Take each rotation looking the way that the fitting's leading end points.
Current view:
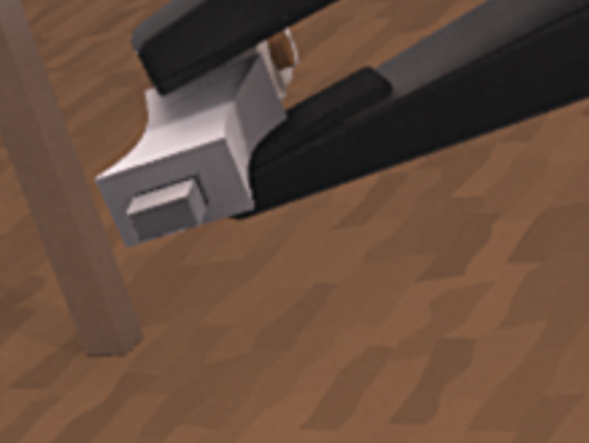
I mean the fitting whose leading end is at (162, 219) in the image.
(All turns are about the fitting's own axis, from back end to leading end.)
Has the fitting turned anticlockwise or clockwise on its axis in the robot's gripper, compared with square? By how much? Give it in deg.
6° anticlockwise
